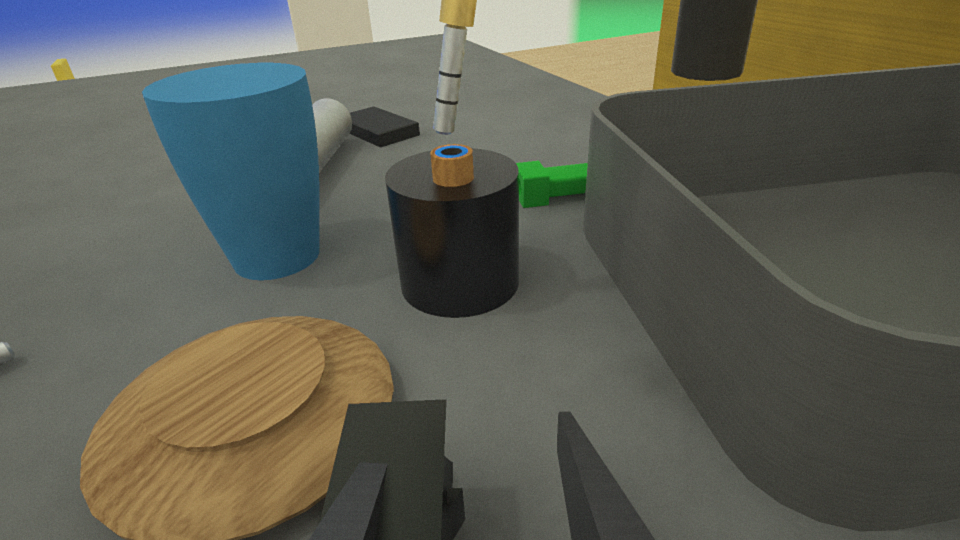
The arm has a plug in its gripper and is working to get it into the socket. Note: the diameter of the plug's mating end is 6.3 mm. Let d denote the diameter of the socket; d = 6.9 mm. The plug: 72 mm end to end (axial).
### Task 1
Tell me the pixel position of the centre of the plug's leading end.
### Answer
[443, 132]

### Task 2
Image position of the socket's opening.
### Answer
[451, 151]

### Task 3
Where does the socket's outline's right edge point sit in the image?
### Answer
[462, 150]

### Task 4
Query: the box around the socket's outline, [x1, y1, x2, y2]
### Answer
[440, 147, 462, 155]

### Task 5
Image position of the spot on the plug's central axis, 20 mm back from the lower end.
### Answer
[451, 62]

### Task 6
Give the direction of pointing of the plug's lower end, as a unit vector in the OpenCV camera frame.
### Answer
[-0.15, 0.87, 0.47]

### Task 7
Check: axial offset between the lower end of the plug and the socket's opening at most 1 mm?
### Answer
no

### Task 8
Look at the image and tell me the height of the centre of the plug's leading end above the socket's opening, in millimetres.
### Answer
7.9

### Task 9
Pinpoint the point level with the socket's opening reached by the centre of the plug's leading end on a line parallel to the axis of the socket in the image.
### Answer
[445, 157]

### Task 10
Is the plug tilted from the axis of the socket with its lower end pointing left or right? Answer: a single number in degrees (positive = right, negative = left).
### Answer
-11.3

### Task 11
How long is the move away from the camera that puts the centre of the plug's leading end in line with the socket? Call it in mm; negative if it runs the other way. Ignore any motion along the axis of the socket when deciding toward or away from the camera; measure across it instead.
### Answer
4.6

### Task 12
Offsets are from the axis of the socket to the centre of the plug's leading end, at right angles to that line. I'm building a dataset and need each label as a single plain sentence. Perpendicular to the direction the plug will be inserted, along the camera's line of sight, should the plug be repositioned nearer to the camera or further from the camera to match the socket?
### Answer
It should be repositioned further from the camera.

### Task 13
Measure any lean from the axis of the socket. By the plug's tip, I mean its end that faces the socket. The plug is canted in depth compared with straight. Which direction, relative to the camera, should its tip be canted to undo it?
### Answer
Away from the camera

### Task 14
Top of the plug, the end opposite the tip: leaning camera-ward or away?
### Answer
Away
